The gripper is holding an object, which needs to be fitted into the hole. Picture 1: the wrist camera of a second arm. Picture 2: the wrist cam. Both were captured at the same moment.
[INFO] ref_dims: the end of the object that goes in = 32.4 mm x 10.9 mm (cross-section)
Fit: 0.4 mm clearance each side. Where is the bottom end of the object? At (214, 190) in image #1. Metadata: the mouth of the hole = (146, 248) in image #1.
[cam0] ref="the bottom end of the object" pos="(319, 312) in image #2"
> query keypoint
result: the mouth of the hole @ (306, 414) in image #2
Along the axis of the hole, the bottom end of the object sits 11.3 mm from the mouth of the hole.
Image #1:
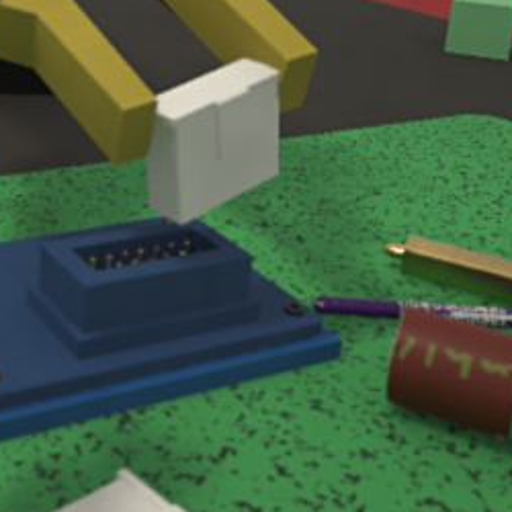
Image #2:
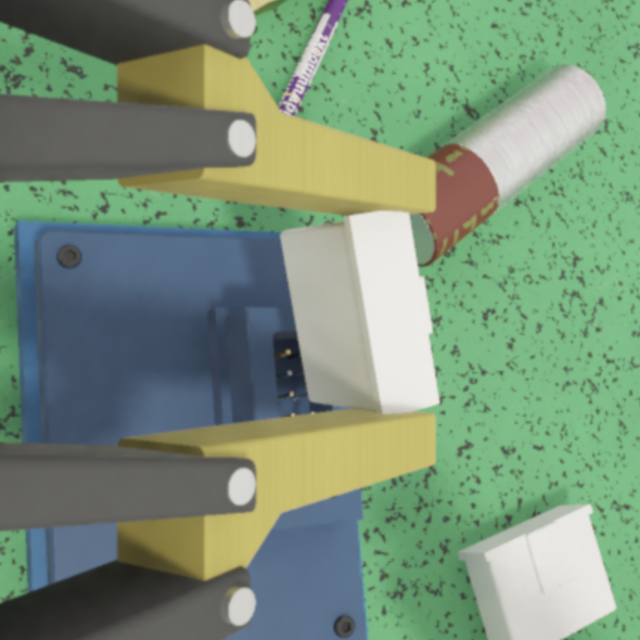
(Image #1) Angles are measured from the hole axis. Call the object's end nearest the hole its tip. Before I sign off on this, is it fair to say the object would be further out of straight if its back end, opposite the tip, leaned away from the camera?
No
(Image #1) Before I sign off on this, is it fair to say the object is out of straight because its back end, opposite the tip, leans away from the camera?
No
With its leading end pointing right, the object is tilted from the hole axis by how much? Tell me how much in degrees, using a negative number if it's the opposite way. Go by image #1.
7
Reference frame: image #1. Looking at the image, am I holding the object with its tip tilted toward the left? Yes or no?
No
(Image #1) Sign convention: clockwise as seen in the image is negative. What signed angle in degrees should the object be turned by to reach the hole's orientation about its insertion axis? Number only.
-11
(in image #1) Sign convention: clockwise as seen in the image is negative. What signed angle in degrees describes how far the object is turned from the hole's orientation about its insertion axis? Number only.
11
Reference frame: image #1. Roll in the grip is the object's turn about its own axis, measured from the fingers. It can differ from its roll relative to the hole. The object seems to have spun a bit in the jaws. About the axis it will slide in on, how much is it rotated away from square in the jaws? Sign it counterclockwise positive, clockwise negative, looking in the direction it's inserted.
11°
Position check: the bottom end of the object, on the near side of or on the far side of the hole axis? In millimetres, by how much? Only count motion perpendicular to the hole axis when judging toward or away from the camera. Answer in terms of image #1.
far side, 11.4 mm
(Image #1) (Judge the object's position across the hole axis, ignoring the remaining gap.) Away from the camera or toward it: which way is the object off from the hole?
away
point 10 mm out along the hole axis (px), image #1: (149, 207)
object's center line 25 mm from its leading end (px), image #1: (211, 92)
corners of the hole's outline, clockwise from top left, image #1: (69, 248), (192, 227), (222, 248), (94, 271)
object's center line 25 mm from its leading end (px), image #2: (391, 312)
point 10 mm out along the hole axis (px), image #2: (328, 409)
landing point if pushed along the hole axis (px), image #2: (294, 322)
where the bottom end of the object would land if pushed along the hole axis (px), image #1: (210, 235)
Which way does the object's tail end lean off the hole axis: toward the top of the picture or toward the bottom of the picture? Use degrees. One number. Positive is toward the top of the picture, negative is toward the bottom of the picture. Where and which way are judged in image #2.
-11
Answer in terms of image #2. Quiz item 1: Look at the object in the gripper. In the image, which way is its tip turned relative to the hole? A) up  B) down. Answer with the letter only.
A
